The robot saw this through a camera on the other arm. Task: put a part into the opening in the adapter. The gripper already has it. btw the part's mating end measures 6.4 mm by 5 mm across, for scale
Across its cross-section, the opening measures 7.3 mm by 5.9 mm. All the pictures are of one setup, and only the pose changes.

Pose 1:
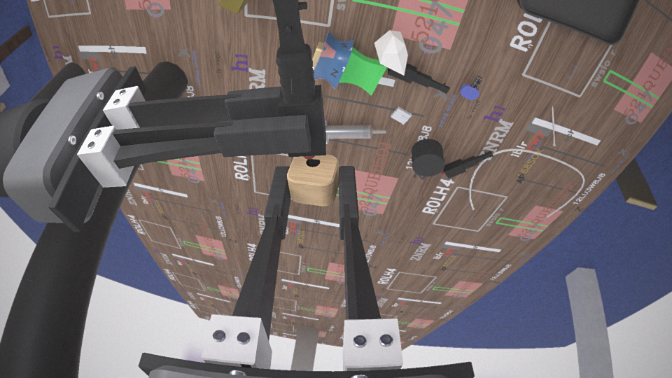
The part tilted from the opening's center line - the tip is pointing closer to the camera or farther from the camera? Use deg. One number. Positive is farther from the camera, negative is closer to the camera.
5
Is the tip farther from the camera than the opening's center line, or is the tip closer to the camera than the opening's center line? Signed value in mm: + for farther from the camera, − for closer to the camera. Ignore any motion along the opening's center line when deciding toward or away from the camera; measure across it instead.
0.5
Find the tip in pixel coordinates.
(309, 154)
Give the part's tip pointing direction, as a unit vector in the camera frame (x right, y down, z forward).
[0.06, 0.61, 0.79]

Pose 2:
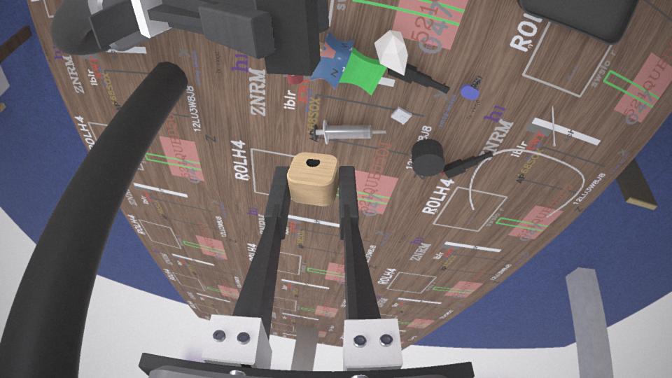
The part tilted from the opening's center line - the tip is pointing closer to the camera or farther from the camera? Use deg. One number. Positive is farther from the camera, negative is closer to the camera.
0
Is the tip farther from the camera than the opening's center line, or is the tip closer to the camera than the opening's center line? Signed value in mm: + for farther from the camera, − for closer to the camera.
-5.3
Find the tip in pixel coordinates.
(295, 80)
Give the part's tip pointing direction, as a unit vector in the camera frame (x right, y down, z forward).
[0.03, 0.68, 0.73]

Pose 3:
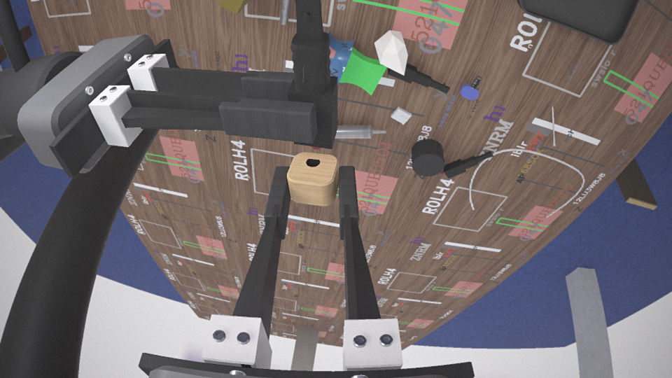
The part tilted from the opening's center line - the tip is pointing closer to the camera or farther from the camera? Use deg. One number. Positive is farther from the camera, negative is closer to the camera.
9
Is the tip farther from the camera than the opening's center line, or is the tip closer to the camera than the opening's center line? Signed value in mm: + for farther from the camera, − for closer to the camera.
-0.8
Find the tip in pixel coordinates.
(316, 144)
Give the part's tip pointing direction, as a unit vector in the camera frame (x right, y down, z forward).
[0.01, 0.56, 0.83]

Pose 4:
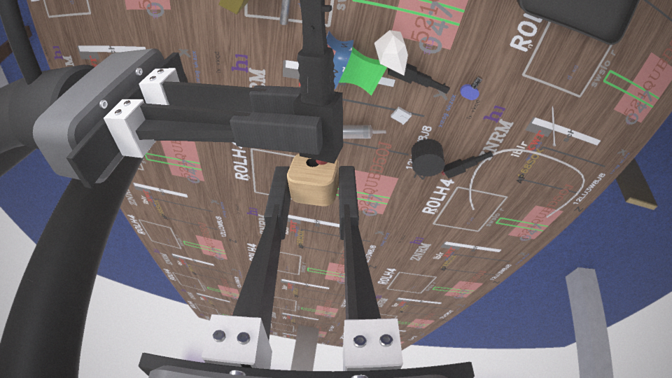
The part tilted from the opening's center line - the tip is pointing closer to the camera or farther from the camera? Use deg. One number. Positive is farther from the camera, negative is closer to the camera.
0
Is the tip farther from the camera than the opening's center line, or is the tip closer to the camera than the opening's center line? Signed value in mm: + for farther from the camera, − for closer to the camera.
-1.2
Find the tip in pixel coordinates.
(322, 160)
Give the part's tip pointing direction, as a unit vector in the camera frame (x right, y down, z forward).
[0.03, 0.69, 0.72]

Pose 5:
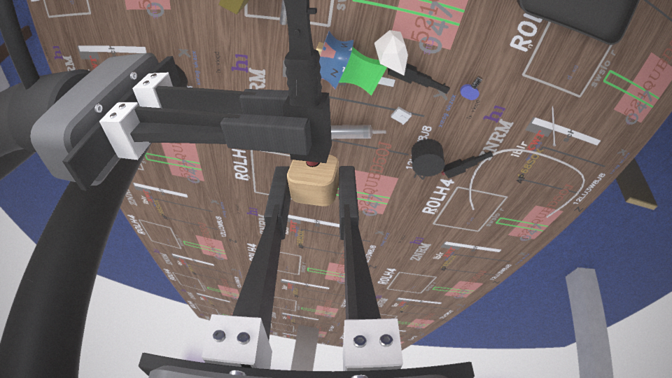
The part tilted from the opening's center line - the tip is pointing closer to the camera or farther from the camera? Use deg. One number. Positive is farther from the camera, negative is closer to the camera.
0
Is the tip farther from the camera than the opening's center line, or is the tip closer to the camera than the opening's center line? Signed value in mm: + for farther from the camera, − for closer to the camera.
0.1
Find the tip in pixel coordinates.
(312, 161)
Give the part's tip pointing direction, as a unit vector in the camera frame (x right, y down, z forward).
[0.04, 0.69, 0.72]

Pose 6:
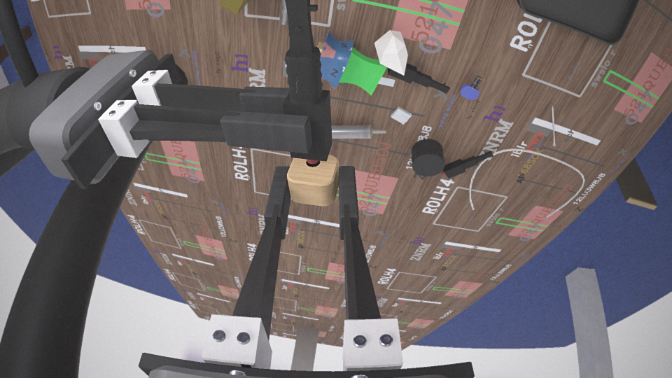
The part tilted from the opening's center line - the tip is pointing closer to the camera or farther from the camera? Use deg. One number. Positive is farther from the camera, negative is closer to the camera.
0
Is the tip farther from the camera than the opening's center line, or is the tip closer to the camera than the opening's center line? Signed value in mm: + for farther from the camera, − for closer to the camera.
0.0
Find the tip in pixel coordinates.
(312, 159)
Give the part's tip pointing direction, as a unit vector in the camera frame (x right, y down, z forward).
[0.03, 0.68, 0.73]

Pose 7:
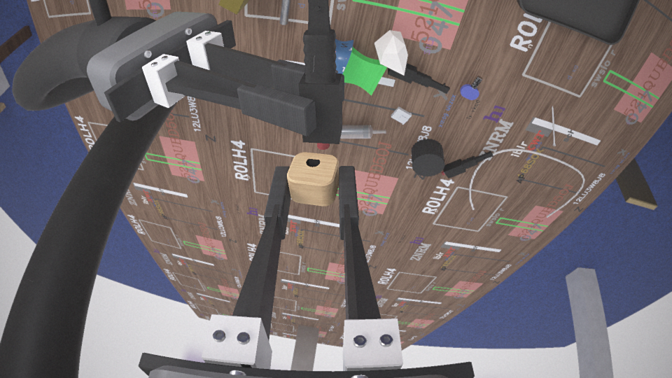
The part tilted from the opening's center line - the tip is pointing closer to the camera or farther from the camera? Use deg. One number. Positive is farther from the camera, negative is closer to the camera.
-6
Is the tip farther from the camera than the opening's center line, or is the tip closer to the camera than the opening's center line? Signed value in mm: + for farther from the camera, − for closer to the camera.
5.2
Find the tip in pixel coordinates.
(323, 146)
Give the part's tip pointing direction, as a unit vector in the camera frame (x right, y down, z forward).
[0.01, 0.76, 0.65]
